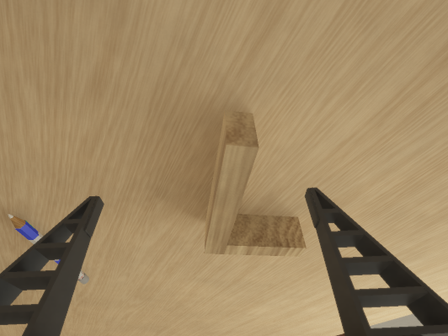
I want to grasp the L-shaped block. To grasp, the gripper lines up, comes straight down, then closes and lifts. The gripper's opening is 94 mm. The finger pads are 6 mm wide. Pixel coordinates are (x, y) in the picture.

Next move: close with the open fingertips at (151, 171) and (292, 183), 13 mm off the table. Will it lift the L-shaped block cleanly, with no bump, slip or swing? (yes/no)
yes
